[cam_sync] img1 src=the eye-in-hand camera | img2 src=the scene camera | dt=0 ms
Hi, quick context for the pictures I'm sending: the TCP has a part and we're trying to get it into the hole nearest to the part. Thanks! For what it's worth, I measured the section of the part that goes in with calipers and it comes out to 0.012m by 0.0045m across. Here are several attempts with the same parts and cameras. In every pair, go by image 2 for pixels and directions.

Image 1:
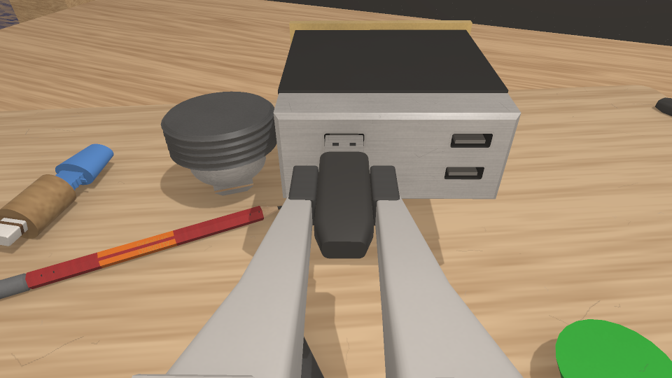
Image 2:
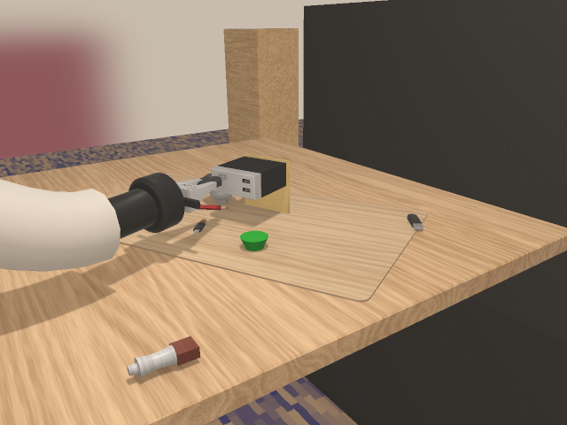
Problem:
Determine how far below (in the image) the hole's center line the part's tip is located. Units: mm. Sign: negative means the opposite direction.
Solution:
0

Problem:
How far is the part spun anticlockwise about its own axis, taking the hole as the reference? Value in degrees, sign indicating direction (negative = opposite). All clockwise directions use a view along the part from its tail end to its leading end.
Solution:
0

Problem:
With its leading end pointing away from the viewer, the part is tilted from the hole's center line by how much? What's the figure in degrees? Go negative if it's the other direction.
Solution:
0

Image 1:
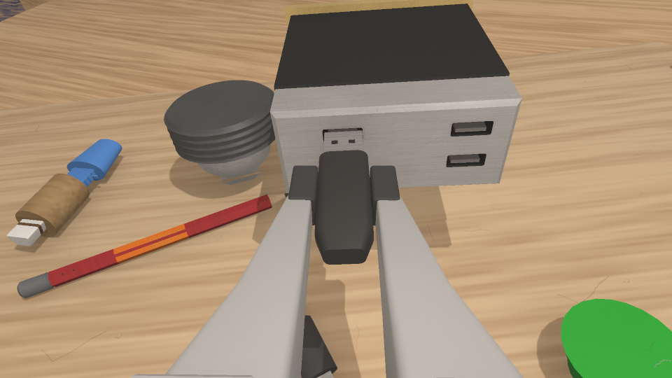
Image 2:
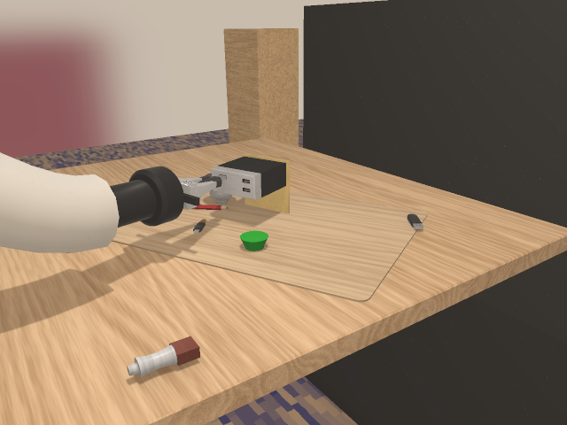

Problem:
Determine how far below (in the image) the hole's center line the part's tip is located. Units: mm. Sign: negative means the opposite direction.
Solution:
0

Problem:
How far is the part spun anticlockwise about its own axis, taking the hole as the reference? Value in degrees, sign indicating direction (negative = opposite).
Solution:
0

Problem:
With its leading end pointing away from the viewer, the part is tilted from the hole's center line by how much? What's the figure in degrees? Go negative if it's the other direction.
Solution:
0
